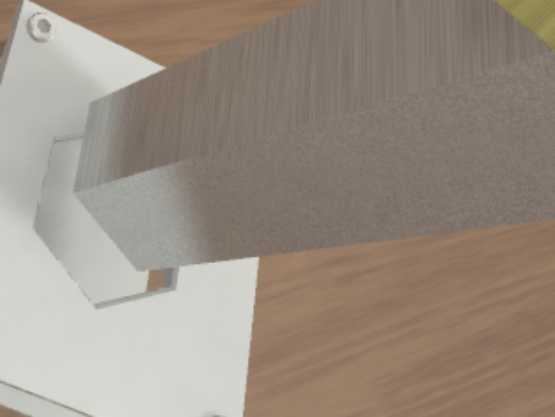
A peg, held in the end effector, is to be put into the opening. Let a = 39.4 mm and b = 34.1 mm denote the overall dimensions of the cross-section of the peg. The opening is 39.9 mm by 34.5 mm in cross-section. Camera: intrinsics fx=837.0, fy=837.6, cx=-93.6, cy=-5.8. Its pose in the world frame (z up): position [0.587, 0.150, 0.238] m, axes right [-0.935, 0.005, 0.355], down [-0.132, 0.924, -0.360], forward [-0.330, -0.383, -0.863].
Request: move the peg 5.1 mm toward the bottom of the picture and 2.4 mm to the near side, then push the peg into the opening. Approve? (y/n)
Yes. It's already straight, so go ahead.

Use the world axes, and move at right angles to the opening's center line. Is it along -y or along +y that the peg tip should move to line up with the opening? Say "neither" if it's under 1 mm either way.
+y

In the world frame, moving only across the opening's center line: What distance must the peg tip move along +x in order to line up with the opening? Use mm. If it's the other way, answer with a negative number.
1.0

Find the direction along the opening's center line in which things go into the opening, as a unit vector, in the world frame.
[0.00, 0.00, -1.00]

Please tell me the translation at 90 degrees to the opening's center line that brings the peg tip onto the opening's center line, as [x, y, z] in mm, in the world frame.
[1.0, 5.6, 0.0]

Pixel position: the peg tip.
(151, 176)

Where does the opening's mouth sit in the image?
(114, 212)

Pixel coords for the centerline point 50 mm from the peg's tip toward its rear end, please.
(347, 121)

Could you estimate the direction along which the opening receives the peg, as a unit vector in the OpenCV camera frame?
[-0.36, 0.36, 0.86]

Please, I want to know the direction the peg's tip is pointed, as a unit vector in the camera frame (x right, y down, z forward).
[-0.36, 0.36, 0.86]

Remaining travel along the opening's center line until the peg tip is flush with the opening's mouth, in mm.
13.2 mm

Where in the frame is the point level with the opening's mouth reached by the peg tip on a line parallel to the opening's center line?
(115, 187)

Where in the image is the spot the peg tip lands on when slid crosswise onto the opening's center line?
(151, 204)
